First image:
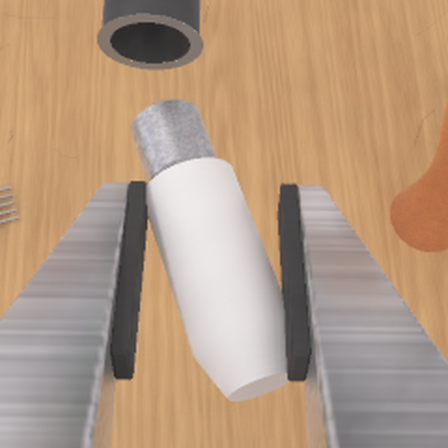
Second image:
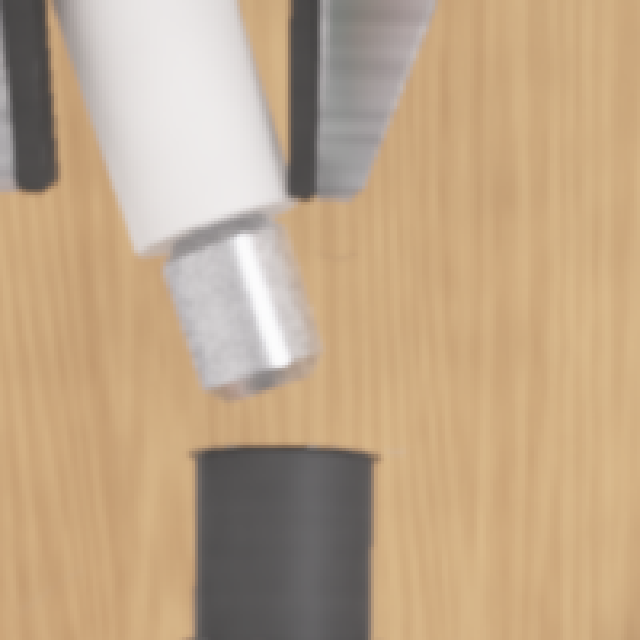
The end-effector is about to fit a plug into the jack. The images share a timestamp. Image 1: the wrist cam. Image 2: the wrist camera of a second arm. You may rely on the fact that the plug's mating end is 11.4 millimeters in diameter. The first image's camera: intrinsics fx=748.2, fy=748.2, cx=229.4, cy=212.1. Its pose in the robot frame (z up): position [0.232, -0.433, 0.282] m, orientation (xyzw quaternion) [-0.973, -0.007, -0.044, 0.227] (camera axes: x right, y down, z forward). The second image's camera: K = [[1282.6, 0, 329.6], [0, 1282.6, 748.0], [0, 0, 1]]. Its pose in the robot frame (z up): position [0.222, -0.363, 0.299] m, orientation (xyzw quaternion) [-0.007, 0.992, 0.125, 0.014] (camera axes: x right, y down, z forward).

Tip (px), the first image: (162, 114)
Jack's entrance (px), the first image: (150, 43)
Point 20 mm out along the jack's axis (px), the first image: (144, 167)
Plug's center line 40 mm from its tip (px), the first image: (244, 341)
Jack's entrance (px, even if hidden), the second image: (285, 457)
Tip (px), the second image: (269, 389)
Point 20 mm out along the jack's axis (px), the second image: (288, 205)
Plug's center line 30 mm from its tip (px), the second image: (153, 31)
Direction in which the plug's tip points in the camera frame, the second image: [0.31, 0.91, 0.27]
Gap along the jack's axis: 7 mm
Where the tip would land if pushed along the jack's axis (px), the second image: (268, 470)
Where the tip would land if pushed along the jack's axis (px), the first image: (163, 74)
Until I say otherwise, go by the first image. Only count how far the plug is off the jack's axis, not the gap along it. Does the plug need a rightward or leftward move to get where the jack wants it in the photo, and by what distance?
Leftward, 2 mm
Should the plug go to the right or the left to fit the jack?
It should go to the left.
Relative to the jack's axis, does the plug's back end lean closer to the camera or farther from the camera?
Closer
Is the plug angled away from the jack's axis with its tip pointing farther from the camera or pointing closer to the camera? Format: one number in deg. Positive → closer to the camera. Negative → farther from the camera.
-12
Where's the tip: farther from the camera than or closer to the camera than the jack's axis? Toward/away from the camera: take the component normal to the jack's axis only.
Farther
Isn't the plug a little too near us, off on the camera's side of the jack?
No
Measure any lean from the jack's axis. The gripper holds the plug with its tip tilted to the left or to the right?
The tip is tilted to the left.
